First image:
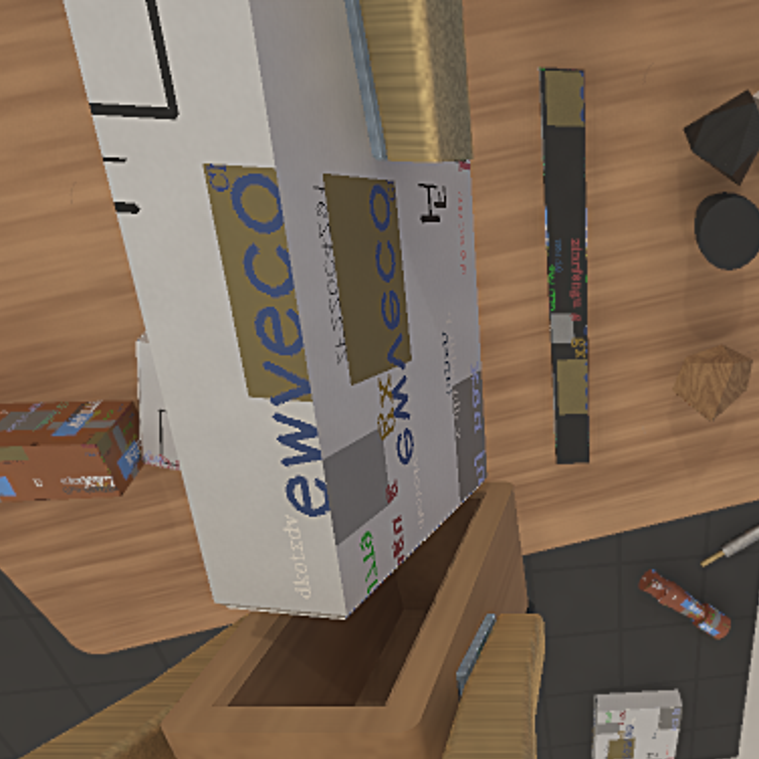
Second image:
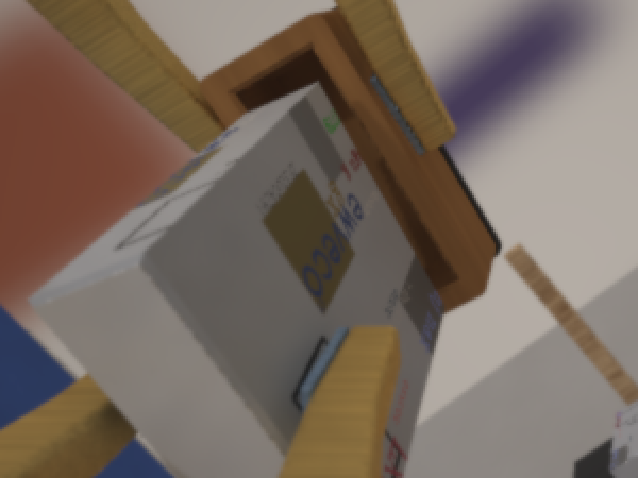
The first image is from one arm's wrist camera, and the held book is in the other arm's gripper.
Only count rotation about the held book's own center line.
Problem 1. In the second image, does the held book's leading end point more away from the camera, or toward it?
Away
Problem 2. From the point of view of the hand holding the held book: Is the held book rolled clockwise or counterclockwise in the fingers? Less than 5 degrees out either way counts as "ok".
Counterclockwise
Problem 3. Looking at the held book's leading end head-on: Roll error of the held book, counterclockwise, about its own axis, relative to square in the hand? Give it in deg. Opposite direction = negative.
-22
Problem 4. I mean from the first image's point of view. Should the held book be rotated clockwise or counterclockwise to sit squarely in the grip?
Clockwise
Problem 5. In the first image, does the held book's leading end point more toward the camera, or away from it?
Away
